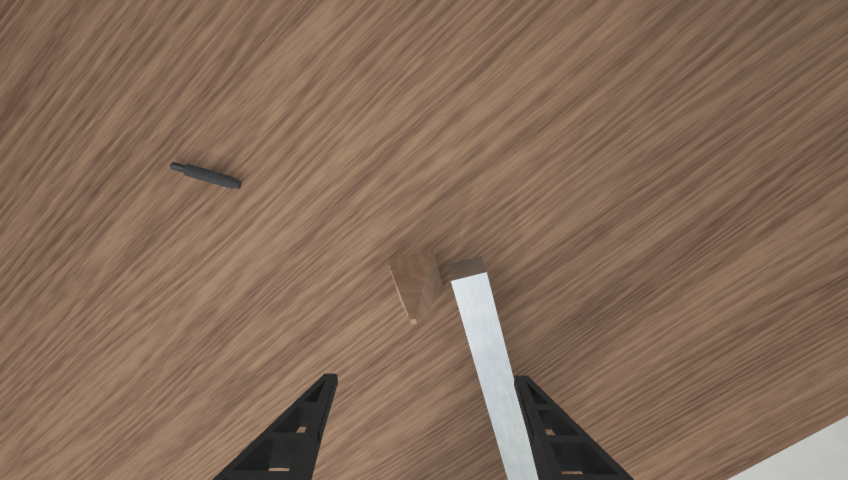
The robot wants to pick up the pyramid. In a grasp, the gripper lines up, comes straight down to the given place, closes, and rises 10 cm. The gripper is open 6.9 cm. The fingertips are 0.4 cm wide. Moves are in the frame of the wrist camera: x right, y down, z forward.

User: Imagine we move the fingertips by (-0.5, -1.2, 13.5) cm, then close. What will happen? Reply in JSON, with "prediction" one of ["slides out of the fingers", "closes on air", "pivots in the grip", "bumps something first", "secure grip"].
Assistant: {"prediction": "secure grip"}
